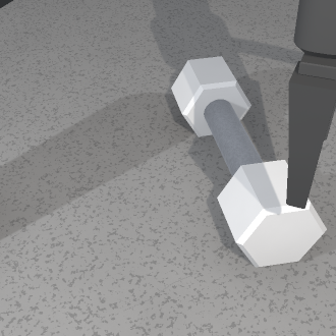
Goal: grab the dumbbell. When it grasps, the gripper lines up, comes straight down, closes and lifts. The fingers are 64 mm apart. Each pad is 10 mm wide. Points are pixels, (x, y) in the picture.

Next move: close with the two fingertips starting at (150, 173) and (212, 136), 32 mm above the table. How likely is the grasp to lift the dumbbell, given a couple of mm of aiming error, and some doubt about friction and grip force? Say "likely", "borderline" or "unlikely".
unlikely
